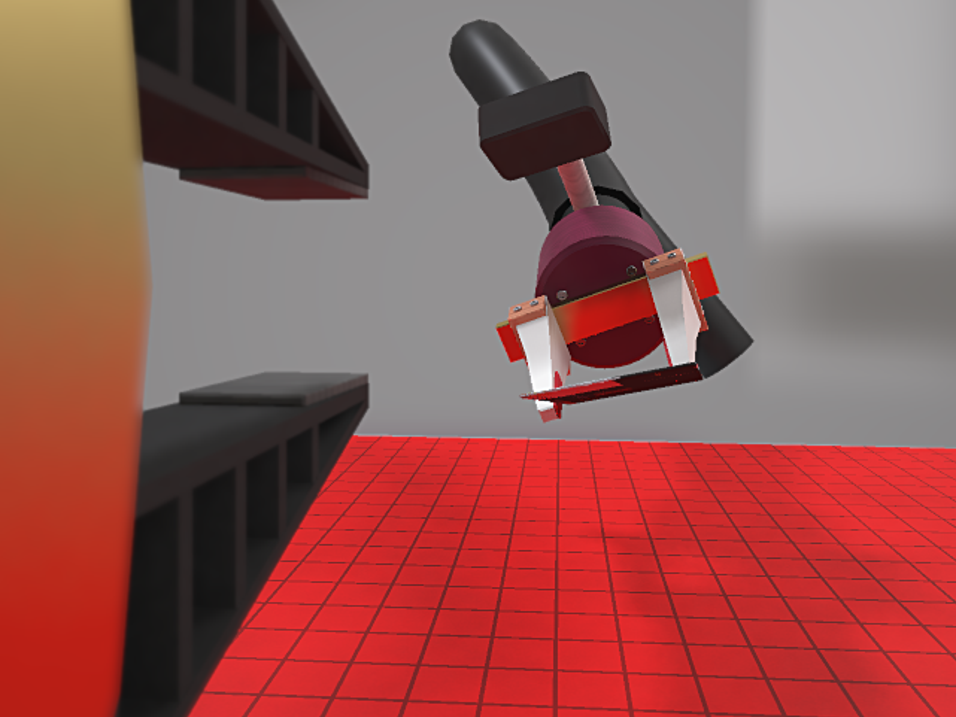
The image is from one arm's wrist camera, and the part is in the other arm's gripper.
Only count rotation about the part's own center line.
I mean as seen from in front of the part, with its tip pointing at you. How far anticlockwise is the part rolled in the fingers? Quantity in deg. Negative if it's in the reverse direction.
-7

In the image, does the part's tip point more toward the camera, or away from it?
toward

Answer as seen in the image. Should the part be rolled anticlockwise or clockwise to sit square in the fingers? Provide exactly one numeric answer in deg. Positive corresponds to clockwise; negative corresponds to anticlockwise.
-7

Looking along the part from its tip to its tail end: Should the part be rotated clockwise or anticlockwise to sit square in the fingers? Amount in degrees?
anticlockwise, 7°
